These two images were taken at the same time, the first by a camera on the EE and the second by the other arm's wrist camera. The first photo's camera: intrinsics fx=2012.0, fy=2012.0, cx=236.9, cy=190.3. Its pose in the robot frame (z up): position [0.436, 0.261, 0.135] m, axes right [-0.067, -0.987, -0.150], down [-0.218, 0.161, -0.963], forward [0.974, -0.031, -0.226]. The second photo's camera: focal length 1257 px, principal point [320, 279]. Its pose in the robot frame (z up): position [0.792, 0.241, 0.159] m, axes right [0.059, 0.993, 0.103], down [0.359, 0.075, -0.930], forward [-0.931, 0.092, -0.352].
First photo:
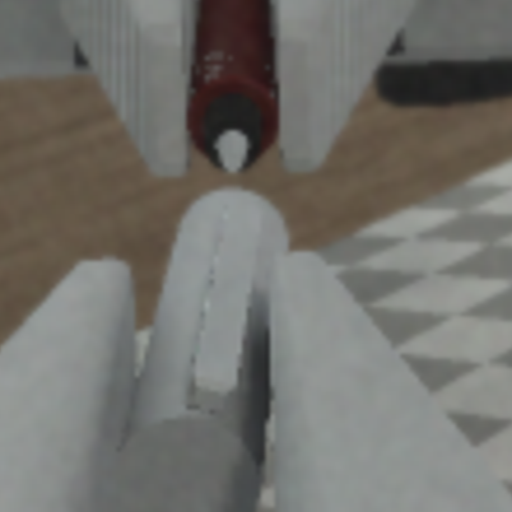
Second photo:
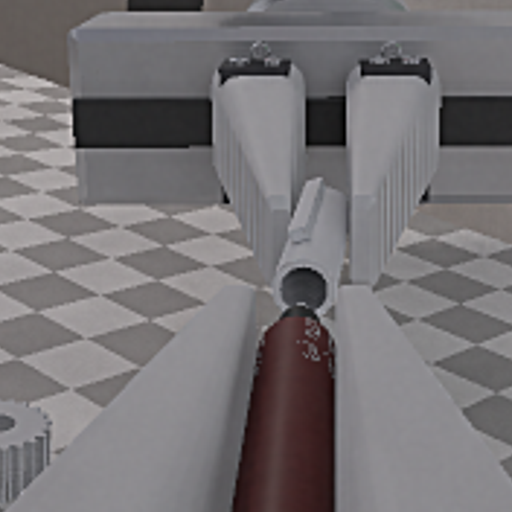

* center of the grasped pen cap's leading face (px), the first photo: [233, 240]
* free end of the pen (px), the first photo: [232, 162]
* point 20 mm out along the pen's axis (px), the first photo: [231, 222]
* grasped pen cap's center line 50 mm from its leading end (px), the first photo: [187, 482]
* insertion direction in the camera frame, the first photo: [0.00, -0.28, 0.96]
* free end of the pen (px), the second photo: [300, 309]
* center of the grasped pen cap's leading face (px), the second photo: [303, 290]
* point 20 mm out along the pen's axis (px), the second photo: [304, 267]
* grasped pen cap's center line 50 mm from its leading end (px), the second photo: [325, 213]
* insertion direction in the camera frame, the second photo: [-0.01, 0.30, -0.95]
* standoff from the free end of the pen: 16.8 mm
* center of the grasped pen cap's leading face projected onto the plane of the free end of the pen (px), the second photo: [300, 327]
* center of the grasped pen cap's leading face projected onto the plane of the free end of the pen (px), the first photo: [233, 188]
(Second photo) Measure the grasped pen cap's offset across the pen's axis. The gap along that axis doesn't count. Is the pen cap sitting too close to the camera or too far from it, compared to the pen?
Too far
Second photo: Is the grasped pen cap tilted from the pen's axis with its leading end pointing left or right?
left
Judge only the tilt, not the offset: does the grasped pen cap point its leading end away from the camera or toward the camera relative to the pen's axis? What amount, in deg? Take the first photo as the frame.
toward, 1 degree
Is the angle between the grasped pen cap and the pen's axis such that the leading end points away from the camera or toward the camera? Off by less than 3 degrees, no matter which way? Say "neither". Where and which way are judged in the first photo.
neither
